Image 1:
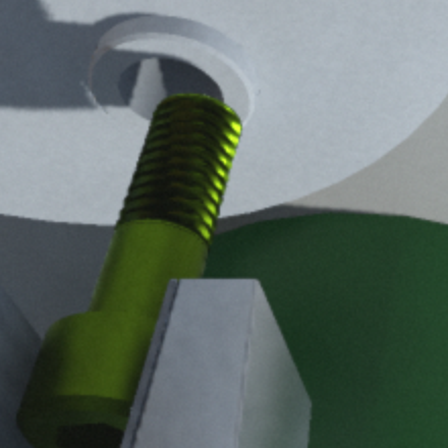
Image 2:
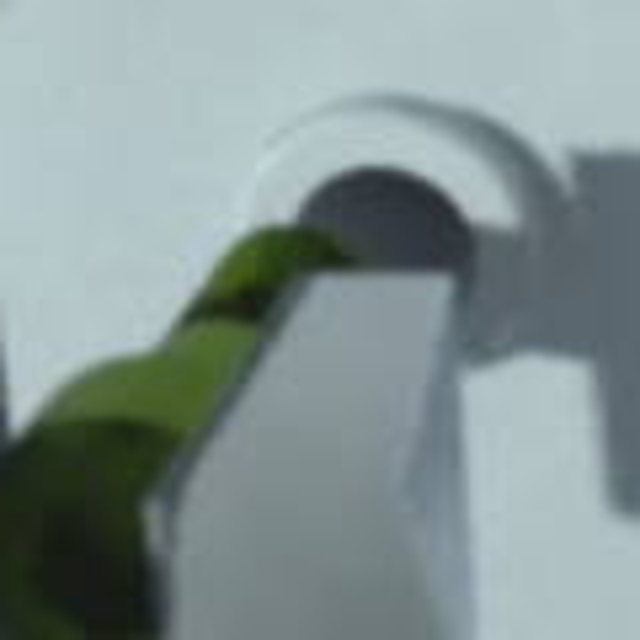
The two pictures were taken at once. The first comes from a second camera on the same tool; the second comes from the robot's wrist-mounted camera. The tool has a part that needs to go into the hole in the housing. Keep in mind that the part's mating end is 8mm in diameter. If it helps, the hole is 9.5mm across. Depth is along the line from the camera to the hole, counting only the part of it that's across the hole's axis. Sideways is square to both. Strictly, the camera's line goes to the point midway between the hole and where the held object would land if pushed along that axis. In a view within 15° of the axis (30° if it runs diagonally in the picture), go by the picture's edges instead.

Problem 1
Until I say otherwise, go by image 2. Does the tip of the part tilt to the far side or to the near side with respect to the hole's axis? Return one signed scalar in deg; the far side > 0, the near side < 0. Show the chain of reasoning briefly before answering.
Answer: Tip at (295, 295)
30 mm back along its center line: (122, 558)
If it were straight, that would be at (108, 600)
The difference has a component of 43.2 px to the near side
At about 21.45 px/mm, that's 43.2 / 21.45 = 2.0 mm
Its rear end leans asin(2.0 / 30) = 4° that way, so its tip points to the far side
Final answer: 4
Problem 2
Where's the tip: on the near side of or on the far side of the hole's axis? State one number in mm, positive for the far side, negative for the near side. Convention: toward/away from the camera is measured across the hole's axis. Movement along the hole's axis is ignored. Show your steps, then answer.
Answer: Image 2: tip at (295, 295), hole at (384, 253)
Image 1: tip at (199, 118), hole at (171, 94)
Let g be the gap along the axis, d the offset away from image 2's camera, and s the offset to the right in image 2
s ≈ -2.7 mm
In image 2 it looks 3.9 mm out along the axis: 0.45 g + 0.89 d + 0.02 s = 3.9
In image 1 it looks 1.4 mm out along the axis: 0.76 g - 0.65 d - 0.06 s = 1.4
Solving: g = 3.8 mm, d = 2.5 mm
Final answer: 2.5
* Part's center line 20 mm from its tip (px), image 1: (140, 312)
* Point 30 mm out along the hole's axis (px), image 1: (76, 378)
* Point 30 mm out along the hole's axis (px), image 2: (223, 540)
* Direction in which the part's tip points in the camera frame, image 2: [0.00, -0.33, 0.94]
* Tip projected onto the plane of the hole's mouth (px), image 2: (314, 264)
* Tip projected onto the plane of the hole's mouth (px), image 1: (208, 88)
